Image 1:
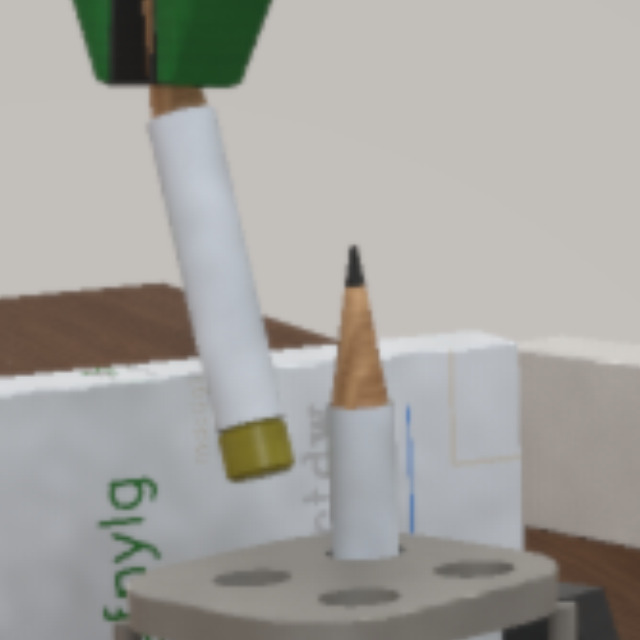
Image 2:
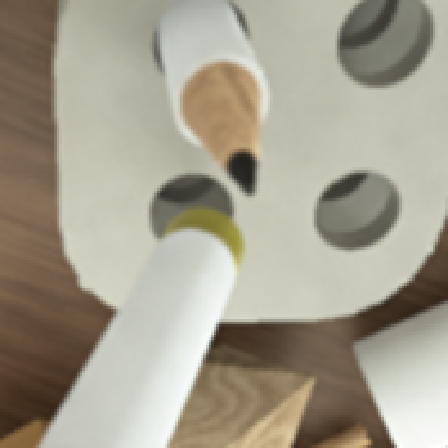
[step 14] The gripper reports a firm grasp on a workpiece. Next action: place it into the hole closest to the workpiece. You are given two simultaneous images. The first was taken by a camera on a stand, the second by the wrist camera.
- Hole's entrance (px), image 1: [251, 578]
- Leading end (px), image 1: [262, 476]
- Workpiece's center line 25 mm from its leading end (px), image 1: [230, 337]
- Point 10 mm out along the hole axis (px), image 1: [249, 522]
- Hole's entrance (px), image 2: [191, 214]
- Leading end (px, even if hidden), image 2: [204, 243]
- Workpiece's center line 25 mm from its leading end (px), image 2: [167, 320]
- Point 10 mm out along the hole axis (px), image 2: [196, 240]
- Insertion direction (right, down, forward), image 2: [0.01, -0.60, 0.80]
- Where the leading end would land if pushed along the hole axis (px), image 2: [194, 195]
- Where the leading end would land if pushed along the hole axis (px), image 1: [266, 575]
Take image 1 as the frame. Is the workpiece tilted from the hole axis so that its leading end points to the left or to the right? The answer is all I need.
Right
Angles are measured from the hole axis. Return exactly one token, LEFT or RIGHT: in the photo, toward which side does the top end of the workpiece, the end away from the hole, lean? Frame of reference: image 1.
LEFT
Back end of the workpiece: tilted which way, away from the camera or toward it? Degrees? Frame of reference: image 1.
Away from the camera, 14°
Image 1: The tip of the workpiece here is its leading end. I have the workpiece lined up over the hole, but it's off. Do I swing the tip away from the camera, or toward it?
Away from the camera.
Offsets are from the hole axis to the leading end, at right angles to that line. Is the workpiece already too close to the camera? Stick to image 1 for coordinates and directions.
No
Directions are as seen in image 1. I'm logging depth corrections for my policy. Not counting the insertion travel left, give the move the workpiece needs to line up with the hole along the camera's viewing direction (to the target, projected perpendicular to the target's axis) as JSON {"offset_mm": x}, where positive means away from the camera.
{"offset_mm": -1.9}
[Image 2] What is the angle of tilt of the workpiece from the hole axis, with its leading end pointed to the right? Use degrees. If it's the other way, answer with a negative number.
16
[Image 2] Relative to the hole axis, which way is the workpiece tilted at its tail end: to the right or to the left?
Left
